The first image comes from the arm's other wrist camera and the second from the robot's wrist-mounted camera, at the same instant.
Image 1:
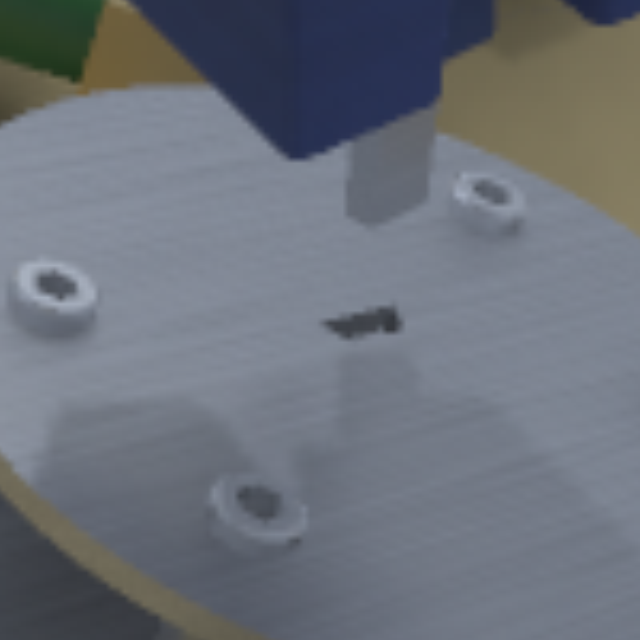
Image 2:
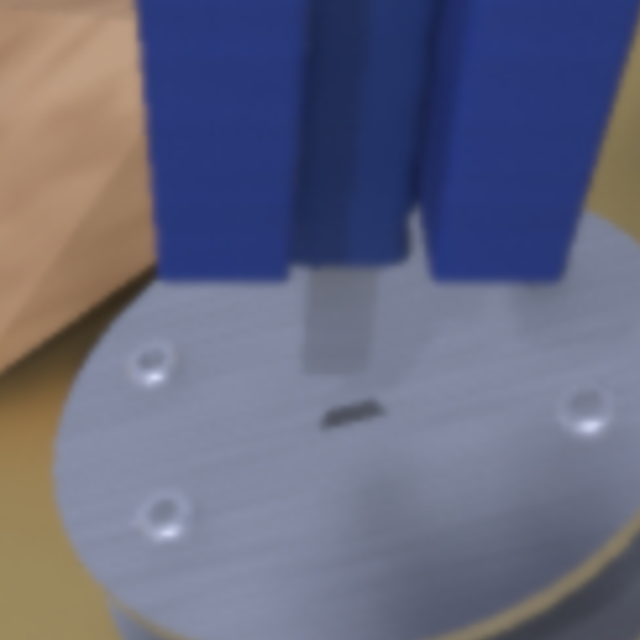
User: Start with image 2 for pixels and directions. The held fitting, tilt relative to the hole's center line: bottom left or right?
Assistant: left
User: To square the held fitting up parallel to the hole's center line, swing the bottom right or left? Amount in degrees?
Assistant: 17.8° right
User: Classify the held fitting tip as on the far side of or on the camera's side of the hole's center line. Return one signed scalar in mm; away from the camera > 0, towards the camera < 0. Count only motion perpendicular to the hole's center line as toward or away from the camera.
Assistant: -1.6
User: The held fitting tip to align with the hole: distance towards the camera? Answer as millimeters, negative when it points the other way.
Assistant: -1.6
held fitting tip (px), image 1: (390, 207)
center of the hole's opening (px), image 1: (367, 325)
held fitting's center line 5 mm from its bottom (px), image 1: (397, 141)
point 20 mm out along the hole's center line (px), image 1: (484, 32)
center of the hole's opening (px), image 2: (352, 413)
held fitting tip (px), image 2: (332, 366)
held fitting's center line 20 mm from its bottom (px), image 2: (352, 166)
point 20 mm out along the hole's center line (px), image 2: (290, 235)
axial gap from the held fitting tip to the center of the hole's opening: 7.2 mm
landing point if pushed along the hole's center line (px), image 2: (353, 427)
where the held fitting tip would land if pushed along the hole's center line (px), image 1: (350, 307)
